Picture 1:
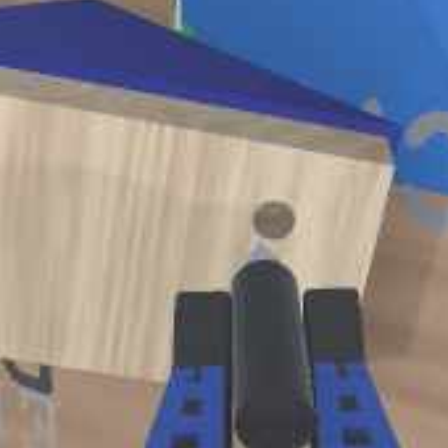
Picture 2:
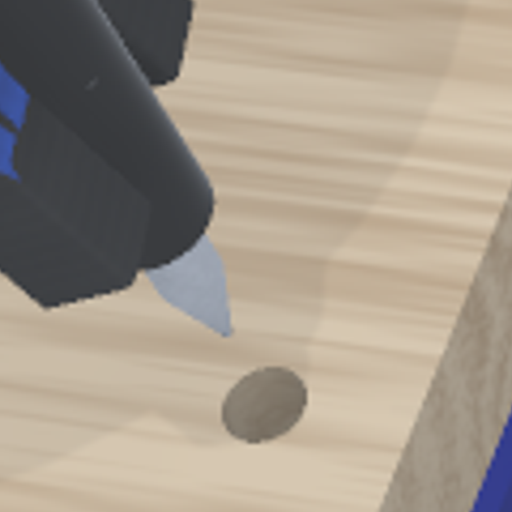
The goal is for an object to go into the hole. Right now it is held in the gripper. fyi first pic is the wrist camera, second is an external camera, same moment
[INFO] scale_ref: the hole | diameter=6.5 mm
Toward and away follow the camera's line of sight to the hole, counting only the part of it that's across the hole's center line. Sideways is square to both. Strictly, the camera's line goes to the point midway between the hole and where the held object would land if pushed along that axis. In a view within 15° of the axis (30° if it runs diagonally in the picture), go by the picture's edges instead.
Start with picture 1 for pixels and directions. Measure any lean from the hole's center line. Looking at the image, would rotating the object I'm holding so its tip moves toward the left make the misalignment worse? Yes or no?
Yes
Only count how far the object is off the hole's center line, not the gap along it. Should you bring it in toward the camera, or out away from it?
In toward the camera
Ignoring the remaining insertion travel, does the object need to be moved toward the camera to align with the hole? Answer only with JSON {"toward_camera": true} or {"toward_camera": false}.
{"toward_camera": true}
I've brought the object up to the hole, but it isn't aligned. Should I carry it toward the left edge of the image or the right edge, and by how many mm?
The right edge, 2.1 mm
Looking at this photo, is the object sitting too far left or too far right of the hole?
It's sitting too far left.
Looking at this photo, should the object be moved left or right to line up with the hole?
It should be moved right.
